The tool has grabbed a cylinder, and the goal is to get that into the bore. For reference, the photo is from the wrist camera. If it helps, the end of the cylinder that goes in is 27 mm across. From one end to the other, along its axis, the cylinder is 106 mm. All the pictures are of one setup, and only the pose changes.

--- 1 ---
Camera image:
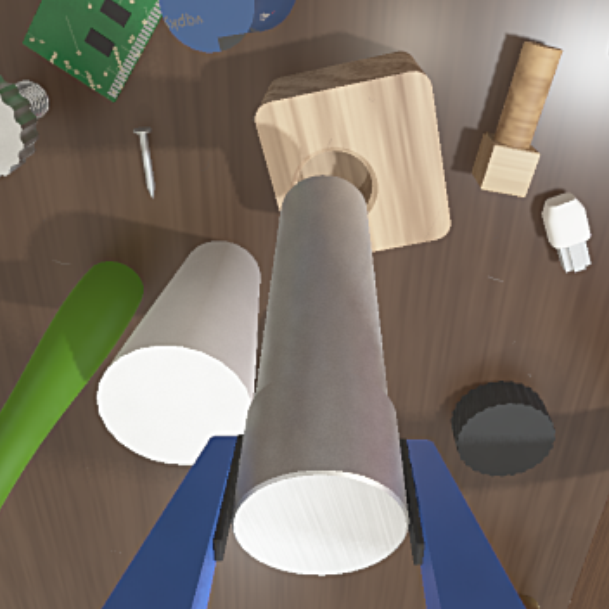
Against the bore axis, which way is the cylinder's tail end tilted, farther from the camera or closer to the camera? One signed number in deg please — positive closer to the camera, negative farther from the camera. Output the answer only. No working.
-6.5
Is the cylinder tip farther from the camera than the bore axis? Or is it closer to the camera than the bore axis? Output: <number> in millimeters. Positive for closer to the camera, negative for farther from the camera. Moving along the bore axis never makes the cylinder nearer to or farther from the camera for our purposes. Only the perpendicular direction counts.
6.0

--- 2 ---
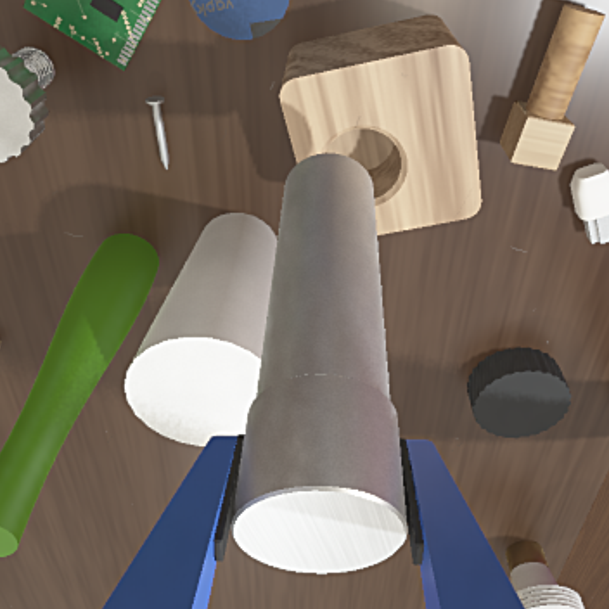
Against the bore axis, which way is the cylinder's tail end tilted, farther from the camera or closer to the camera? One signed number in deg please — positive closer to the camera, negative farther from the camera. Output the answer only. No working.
-5.5
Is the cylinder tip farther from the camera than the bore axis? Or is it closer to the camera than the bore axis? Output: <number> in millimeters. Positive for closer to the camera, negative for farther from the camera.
8.0

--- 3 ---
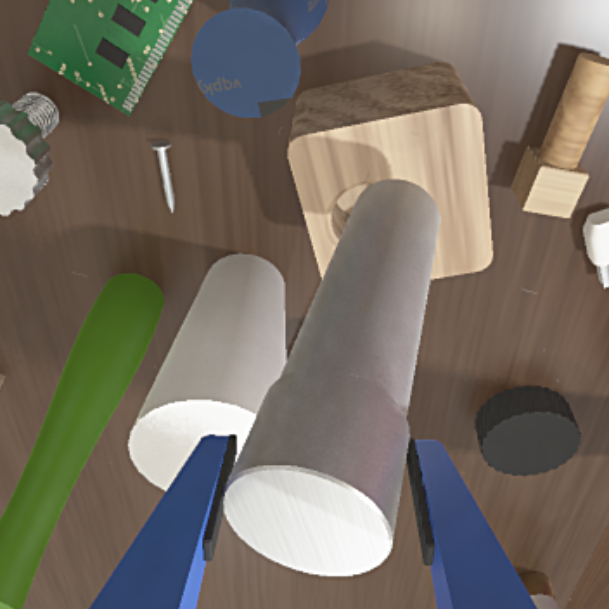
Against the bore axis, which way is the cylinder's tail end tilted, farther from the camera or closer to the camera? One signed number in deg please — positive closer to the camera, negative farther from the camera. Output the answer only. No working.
2.1
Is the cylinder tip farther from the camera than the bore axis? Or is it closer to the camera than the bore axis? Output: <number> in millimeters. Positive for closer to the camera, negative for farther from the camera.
11.8

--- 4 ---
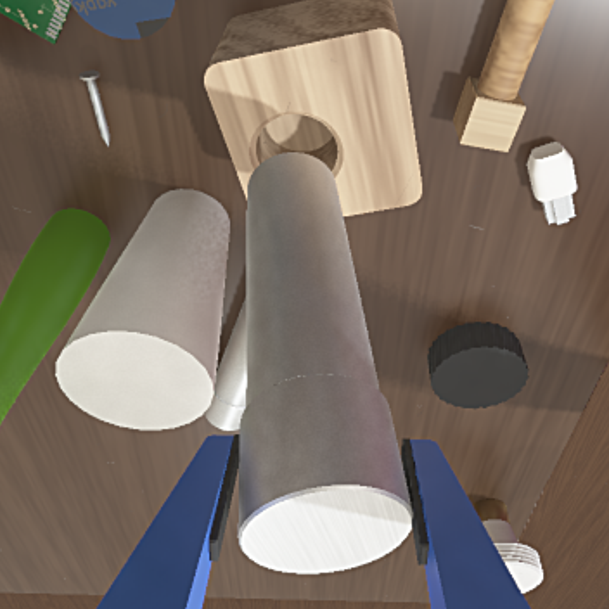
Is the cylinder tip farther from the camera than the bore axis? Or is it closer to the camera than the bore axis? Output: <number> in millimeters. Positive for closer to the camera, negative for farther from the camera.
3.3
